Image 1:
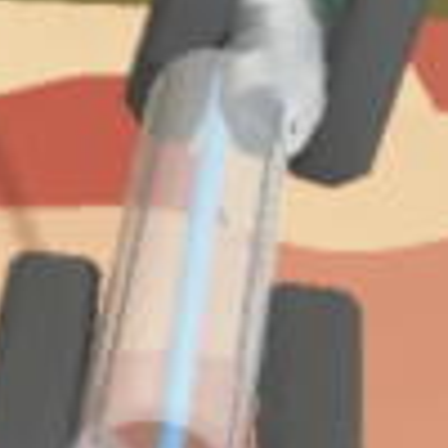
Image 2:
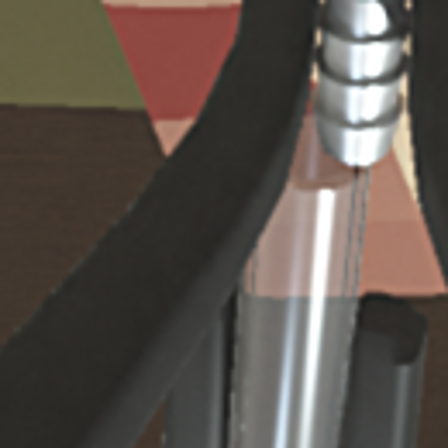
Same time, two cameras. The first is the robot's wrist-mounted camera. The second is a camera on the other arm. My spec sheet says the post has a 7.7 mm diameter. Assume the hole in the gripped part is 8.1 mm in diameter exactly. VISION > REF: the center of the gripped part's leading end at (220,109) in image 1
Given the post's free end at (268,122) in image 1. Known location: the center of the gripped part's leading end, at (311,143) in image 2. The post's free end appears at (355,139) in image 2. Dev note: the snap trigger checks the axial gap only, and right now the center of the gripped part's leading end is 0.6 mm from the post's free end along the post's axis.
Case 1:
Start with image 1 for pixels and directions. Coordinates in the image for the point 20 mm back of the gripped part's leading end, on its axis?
(191,272)
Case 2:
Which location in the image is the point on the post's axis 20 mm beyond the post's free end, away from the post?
(258,265)
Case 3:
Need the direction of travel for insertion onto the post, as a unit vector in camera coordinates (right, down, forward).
[0.11, -0.35, 0.93]
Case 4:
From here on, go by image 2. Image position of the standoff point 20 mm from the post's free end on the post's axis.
(341,326)
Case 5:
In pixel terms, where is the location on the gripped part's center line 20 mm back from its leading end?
(296,313)
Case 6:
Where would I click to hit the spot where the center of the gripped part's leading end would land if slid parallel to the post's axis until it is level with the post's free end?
(311,137)
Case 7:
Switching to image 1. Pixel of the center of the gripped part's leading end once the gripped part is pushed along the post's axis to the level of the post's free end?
(221,105)
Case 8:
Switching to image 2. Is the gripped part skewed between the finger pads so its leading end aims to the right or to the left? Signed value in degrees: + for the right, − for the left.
2.2
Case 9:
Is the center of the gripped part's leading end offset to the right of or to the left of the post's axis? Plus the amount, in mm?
4 mm left
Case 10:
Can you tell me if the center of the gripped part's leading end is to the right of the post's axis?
no
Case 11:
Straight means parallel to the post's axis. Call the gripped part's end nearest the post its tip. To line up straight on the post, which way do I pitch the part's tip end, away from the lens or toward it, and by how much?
Away from the lens, 5.1°
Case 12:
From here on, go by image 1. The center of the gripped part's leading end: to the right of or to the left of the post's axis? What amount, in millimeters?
3 mm left
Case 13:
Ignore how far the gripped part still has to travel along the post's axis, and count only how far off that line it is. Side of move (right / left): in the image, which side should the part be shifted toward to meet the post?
Right
